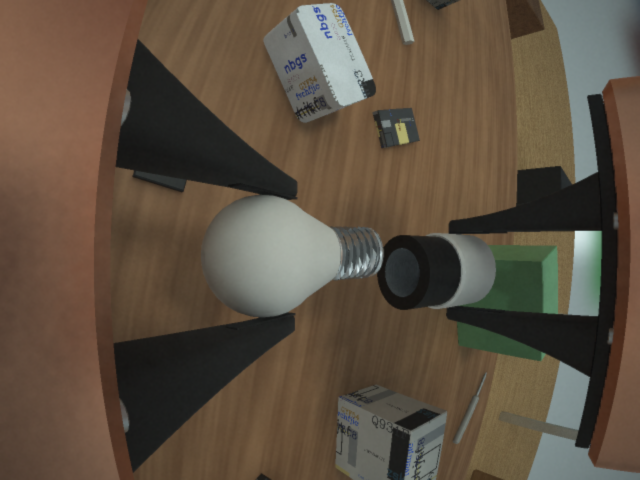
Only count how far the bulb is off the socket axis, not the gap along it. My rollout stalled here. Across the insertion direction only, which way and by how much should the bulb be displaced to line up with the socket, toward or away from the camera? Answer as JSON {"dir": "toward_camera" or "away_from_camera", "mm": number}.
{"dir": "away_from_camera", "mm": 0.9}
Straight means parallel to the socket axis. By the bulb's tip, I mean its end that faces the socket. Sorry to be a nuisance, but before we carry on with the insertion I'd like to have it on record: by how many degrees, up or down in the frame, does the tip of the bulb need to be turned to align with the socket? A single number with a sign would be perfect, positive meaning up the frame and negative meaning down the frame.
-2°
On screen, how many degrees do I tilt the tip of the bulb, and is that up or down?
2°, down
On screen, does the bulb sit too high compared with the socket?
Yes
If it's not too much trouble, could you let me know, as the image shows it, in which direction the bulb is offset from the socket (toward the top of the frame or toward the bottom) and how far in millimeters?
Toward the top of the frame, 7.1 mm
